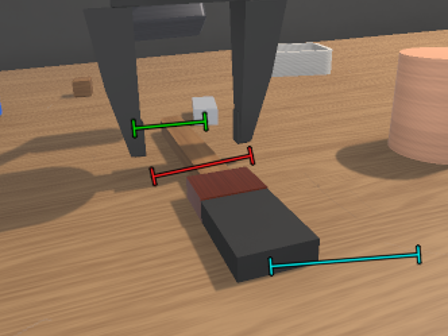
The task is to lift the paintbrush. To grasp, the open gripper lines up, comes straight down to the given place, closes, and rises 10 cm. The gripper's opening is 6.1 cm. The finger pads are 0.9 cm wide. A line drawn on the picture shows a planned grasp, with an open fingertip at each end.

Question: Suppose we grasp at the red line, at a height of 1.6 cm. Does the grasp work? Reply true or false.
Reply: false
